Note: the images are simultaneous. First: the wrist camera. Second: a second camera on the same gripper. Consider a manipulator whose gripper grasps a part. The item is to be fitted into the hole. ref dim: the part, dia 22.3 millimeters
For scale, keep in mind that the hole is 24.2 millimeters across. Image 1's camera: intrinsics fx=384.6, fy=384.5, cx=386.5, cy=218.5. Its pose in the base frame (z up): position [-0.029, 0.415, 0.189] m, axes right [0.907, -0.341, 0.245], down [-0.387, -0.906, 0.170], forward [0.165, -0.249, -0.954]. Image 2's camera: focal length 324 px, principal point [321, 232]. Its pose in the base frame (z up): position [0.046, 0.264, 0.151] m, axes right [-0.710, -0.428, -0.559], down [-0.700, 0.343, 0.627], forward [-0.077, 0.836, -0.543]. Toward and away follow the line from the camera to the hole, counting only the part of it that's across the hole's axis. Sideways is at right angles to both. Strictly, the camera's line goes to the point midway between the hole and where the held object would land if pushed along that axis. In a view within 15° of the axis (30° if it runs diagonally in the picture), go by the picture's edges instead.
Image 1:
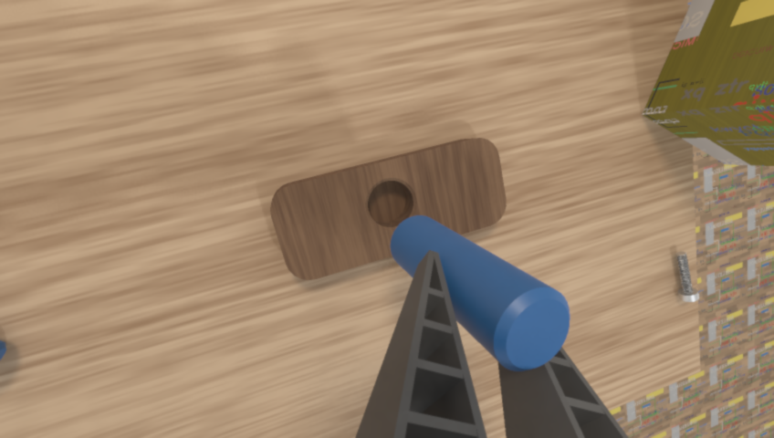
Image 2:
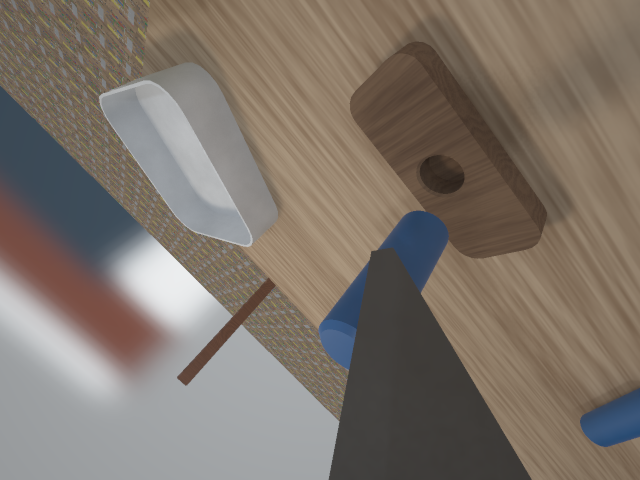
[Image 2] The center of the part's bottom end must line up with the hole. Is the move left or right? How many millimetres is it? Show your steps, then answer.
Tip at [424, 230], hole at [440, 176]
Gap along the axis ≈ 44.6 mm
Pushed straight in, it lands at [457, 177]
Its miss has a component of 14.6 px right
Scale that way ≈ 1.94 px/mm
Offset = 14.6 / 1.94 = 7.5 mm
=> 7.5 mm left

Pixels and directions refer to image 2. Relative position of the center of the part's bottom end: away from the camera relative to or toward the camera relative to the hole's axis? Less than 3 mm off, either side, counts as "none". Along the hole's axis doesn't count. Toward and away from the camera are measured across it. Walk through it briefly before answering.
Image 2: tip at [424, 230], hole at [440, 176]
Image 1: tip at [414, 240], hole at [391, 204]
Let g be the gap along the axis, d the offset away from image 2's camera, and s the offset to the right in image 2
s ≈ 7.5 mm
In image 2 it looks 23.1 mm out along the axis: 0.61 g + 0.79 d - 0.03 s = 23.1
In image 1 it looks 14.9 mm out along the axis: 0.29 g - 0.9 d - 0.33 s = 14.9
Solving: g = 44.6 mm, d = -4.9 mm
=> toward

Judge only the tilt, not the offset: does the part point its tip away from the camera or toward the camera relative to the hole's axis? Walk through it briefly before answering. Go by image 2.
If it were straight, the part would be seen about 46° from end-on
It's seen about 38° from end-on
Its back end leans 46 - 38 = 8° toward the camera, so its tip points away from the camera
=> away
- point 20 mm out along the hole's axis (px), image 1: [402, 210]
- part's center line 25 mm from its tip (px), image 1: [444, 263]
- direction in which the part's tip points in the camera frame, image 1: [-0.35, -0.26, 0.90]
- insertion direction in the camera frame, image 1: [-0.25, -0.17, 0.95]
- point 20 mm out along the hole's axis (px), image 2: [426, 197]
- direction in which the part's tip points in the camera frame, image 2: [0.55, -0.53, 0.65]
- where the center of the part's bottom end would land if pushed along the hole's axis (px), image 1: [387, 221]
